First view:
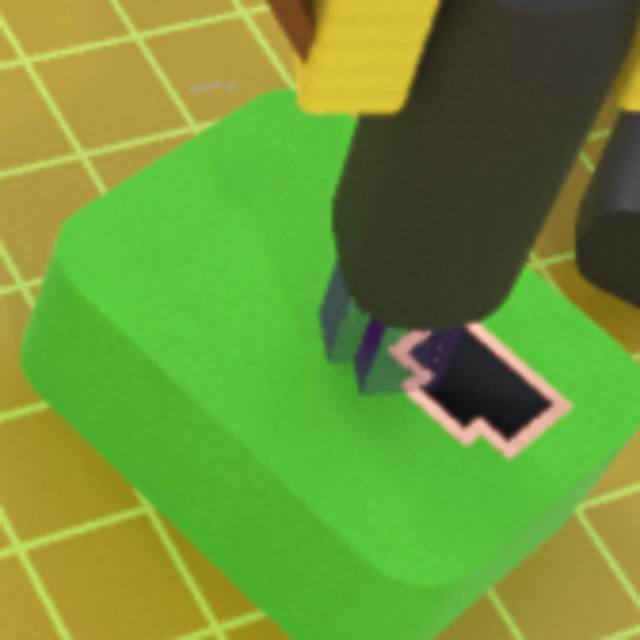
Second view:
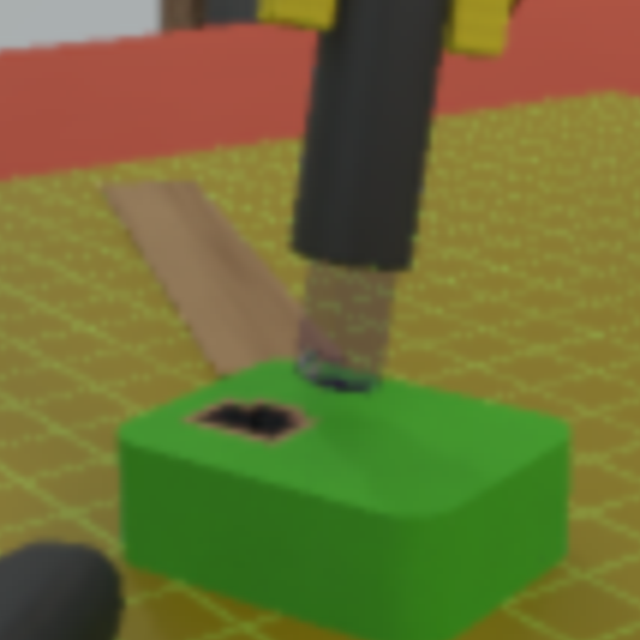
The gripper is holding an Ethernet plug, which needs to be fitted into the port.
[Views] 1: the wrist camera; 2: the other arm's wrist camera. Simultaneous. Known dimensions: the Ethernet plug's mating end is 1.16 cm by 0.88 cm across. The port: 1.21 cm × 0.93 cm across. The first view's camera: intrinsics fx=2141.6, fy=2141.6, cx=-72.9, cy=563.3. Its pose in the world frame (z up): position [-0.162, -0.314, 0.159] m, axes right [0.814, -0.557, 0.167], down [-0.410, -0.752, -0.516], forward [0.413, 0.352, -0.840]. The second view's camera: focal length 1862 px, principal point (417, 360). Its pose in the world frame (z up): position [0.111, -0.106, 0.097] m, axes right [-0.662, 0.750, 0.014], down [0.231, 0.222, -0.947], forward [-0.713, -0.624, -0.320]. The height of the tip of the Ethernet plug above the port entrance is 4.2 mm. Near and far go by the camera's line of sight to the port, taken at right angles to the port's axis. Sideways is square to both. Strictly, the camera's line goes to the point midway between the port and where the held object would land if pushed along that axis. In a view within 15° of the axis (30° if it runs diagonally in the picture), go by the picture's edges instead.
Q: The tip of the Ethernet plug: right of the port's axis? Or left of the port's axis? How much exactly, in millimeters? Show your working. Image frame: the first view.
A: Bottom at (385, 334), port at (480, 378)
Gap along the axis ≈ 4.2 mm
Pushed straight in, it lands at (369, 363)
Its miss has a component of 103.0 px left
Scale that way ≈ 11.43 px/mm
Offset = 103.0 / 11.43 = 9.0 mm
So: left, 9.0 mm
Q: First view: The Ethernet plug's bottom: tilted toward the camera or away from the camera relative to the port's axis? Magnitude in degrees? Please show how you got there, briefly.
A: If it were straight, the Ethernet plug would be seen about 43° from end-on
It's seen about 30° from end-on
Its top leans 43 - 30 = 13° toward the camera, so its bottom points away from the camera
So: away, 13°
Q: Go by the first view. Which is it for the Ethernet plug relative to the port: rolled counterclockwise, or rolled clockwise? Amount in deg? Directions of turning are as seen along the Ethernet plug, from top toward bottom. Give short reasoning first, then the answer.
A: Across its bottom, its midline runs from (335, 339) to (435, 329)
Matched to the port, that would run from (350, 365) to (420, 304)
So it's rolled about 37° clockwise
So: clockwise, 37°
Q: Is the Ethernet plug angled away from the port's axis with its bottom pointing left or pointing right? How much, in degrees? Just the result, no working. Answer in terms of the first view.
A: right, 4°
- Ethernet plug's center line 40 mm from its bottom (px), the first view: (493, 61)
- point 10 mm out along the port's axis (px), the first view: (525, 309)
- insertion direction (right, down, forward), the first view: [-0.17, 0.52, 0.84]
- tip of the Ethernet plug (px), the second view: (332, 384)
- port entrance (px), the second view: (249, 420)
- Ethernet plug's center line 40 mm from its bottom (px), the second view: (377, 56)
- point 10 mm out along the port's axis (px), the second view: (248, 342)
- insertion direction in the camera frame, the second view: [-0.01, 0.95, 0.32]
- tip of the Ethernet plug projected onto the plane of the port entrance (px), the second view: (332, 416)
